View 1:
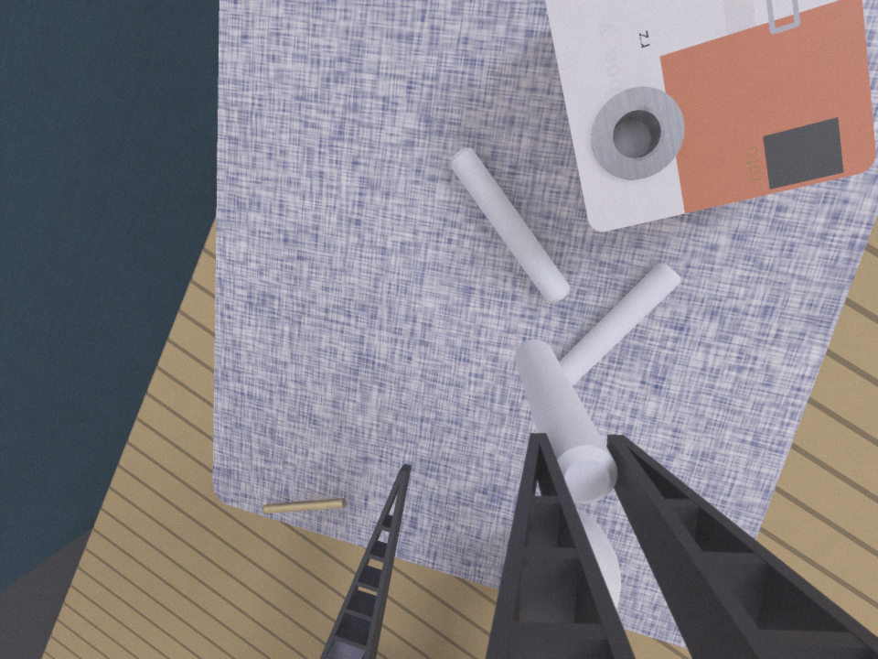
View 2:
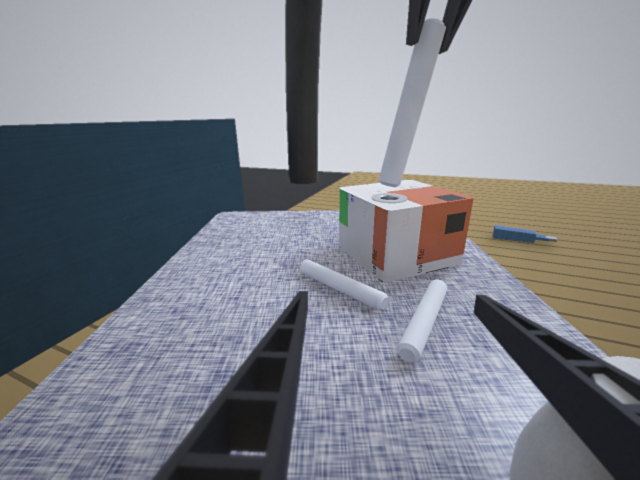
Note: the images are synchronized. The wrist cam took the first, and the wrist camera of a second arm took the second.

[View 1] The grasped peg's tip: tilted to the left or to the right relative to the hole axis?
Left
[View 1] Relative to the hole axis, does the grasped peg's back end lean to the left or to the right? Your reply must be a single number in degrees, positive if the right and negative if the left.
13
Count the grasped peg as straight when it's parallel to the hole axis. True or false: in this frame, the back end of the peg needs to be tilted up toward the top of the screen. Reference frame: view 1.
False
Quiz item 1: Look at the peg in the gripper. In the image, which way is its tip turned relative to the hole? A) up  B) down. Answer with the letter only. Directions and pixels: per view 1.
B
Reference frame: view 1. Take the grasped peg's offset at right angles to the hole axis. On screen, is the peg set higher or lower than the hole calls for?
lower
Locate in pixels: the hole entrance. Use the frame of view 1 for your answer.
[636, 134]
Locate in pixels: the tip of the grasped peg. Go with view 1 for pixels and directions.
[533, 356]
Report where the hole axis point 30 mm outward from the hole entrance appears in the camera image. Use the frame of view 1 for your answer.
[644, 127]
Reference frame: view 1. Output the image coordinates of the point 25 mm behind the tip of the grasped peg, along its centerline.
[544, 380]
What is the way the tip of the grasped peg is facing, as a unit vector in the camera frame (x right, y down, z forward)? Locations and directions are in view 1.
[0.04, -0.24, 0.97]
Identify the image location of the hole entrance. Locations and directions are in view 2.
[389, 197]
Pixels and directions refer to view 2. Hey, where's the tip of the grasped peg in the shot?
[388, 185]
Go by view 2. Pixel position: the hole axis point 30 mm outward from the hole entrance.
[391, 161]
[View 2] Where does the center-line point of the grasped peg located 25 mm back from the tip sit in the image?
[400, 141]
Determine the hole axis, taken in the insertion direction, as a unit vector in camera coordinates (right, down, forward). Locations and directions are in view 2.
[0.02, 0.93, 0.37]
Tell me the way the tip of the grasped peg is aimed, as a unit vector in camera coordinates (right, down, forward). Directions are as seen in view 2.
[-0.20, 0.93, 0.31]
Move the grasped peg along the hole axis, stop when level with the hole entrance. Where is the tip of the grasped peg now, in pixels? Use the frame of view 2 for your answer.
[385, 228]
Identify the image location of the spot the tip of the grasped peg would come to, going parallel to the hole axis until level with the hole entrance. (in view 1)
[540, 334]
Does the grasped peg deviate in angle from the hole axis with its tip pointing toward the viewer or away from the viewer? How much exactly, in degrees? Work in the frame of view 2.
Toward, 6 degrees
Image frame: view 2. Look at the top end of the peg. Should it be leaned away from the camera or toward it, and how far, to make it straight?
Toward the camera, 6 degrees
